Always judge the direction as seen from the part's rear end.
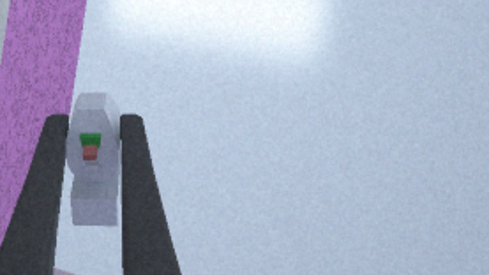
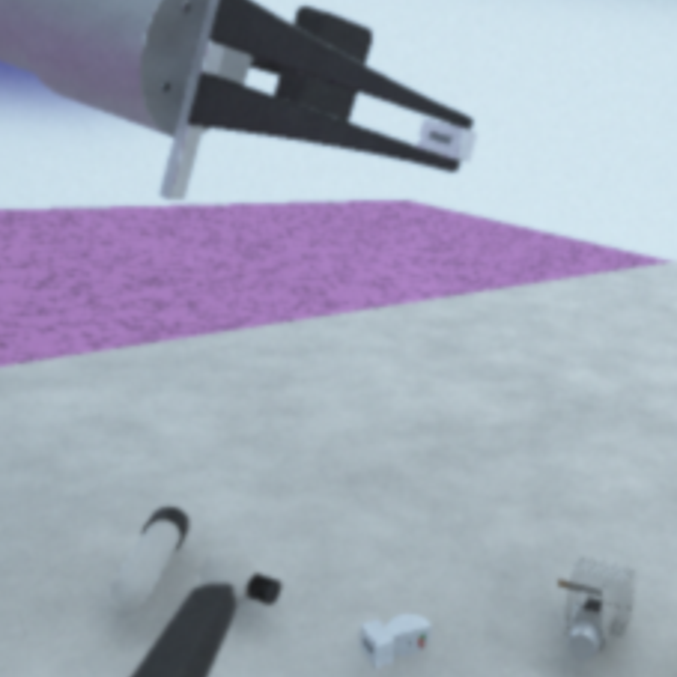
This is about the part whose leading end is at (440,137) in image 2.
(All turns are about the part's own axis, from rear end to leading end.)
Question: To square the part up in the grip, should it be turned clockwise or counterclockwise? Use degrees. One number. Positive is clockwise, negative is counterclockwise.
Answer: -4.2

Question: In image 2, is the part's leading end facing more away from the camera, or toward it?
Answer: toward
